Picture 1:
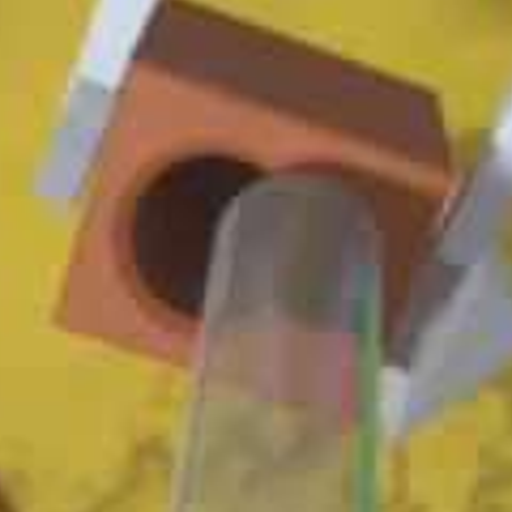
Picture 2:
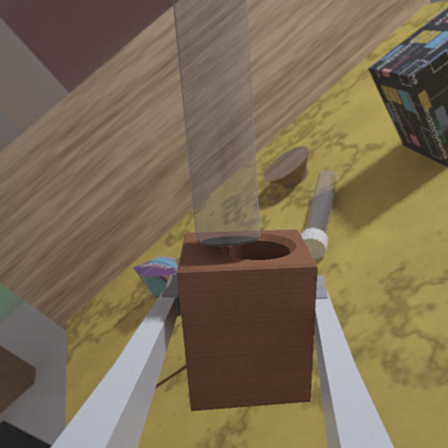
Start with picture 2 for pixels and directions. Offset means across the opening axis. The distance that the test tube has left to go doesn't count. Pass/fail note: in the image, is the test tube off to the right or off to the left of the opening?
Off to the left
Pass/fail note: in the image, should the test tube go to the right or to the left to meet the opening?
To the right
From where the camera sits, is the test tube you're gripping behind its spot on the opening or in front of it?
In front
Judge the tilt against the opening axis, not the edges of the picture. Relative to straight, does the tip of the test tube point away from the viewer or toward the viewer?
toward
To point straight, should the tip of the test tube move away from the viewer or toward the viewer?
away
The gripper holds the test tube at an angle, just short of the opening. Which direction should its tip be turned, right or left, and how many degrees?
Left, 2 degrees
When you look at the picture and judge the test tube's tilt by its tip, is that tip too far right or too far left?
The tip is too far right.
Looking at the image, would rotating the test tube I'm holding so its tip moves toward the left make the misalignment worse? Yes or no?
No
